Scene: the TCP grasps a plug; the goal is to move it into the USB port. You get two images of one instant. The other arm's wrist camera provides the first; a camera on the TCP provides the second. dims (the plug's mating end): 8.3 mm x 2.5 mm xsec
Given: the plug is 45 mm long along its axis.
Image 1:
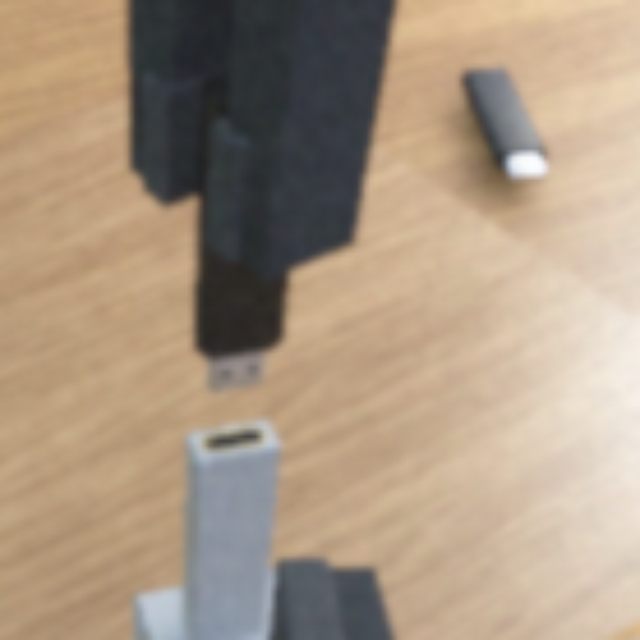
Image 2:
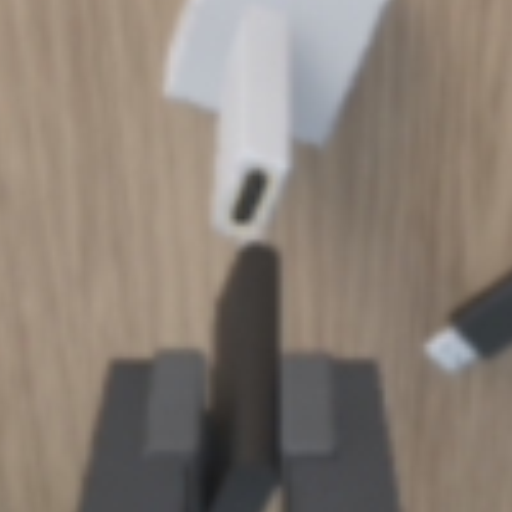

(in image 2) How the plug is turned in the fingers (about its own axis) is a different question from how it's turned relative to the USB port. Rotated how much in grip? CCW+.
-20°
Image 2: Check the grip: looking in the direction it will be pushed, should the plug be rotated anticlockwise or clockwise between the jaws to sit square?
It should be rotated anticlockwise between the jaws.
